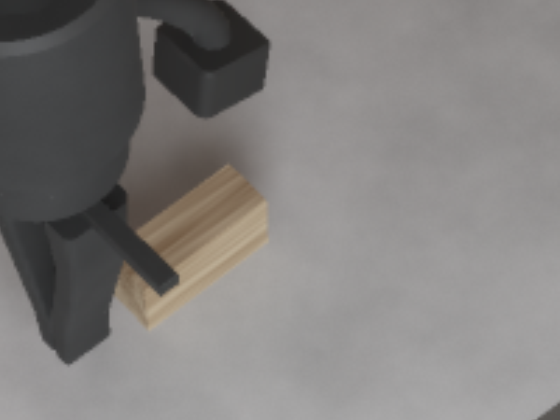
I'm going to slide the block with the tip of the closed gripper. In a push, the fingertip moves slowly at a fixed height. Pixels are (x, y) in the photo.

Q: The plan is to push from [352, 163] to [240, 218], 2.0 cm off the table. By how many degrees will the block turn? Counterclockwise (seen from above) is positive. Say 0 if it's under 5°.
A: 0
